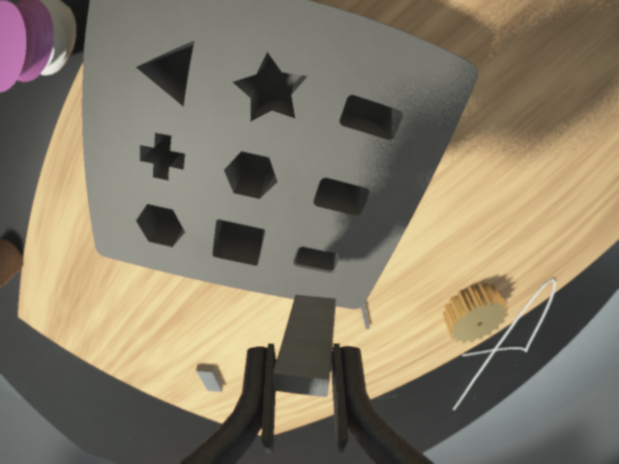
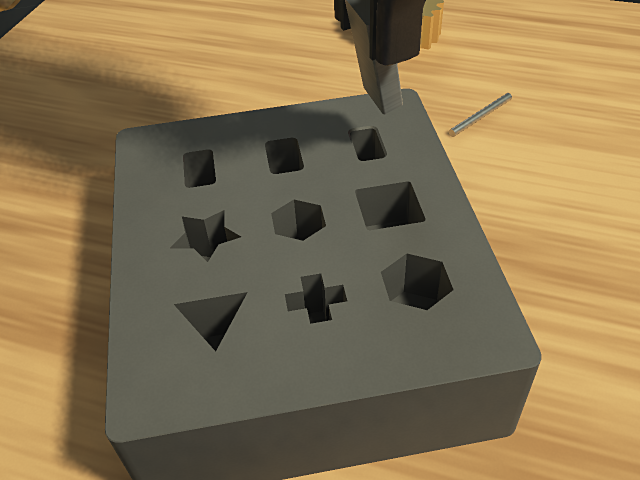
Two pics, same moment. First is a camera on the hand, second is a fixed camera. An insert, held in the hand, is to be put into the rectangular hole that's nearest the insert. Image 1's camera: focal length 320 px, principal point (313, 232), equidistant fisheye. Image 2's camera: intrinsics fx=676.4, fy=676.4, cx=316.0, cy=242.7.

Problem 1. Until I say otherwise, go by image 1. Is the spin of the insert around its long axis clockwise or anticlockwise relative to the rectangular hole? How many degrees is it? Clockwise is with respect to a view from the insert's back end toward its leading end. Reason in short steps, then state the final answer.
Across its leading end, its midline runs from (294, 303) to (335, 307)
Matched to the rectangular hole, that would run from (295, 299) to (334, 311)
So it's rolled about 14° anticlockwise
So: 14° anticlockwise

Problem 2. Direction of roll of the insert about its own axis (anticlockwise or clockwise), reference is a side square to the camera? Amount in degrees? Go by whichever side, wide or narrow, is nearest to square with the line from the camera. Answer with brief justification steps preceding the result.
Across its leading end, its midline runs from (294, 303) to (335, 307)
Square to the camera, that would run from (294, 301) to (335, 308)
So it's rolled about 5° anticlockwise
So: 5° anticlockwise

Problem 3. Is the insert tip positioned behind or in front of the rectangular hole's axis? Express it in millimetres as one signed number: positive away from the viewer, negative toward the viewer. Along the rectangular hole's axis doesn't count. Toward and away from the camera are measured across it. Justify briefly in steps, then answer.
Image 1: leading end at (315, 305), rectangular hole at (317, 260)
Image 2: leading end at (382, 95), rectangular hole at (367, 142)
Let g be the gap along the axis, d the offset away from image 1's camera, and s the offset to the right in image 1
s ≈ -1.9 mm
In image 1 it looks 19.0 mm out along the axis: 0.66 g + 0.76 d + 0.01 s = 19.0
In image 2 it looks 5.8 mm across the axis (right is positive): 0.85 d - 0.52 s = 5.8
Solving: g = 22.3 mm, d = 5.7 mm
So: 5.7

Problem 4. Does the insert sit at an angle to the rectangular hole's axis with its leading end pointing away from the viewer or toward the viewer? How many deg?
14° away

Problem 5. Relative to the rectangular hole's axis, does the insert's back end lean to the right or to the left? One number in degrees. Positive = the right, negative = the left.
-7

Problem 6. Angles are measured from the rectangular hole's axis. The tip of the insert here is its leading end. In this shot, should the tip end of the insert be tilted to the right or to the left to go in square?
It should be tilted to the left.
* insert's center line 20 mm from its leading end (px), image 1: (309, 335)
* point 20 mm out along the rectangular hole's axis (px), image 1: (319, 291)
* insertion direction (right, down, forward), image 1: [-0.03, -0.59, 0.81]
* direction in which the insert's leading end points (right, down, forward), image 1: [0.10, -0.37, 0.92]
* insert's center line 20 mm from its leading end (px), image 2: (376, 58)
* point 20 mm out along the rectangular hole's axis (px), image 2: (367, 102)
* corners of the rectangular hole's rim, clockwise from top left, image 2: (348, 130), (374, 126), (386, 156), (359, 160)
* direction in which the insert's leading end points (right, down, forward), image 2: [0.20, 0.48, 0.86]
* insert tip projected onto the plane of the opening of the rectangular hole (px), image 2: (381, 140)
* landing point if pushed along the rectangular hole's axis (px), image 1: (313, 269)

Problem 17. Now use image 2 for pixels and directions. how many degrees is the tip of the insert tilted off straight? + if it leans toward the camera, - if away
-14°

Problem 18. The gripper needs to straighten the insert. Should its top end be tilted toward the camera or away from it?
away
